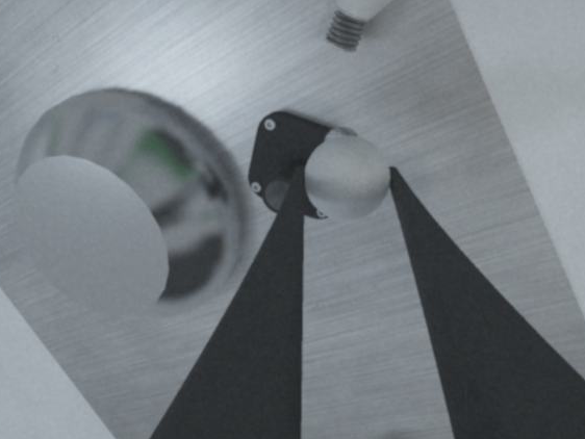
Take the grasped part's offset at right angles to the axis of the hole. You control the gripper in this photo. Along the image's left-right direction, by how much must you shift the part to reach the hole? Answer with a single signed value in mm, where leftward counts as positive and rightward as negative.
+24.6 mm

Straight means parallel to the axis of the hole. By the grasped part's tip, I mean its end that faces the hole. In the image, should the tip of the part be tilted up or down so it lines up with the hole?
down

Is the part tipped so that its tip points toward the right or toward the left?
Its tip points toward the left.

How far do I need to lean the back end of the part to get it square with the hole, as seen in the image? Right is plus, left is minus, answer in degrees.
-18°

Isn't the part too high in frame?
Yes

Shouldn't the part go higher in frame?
No
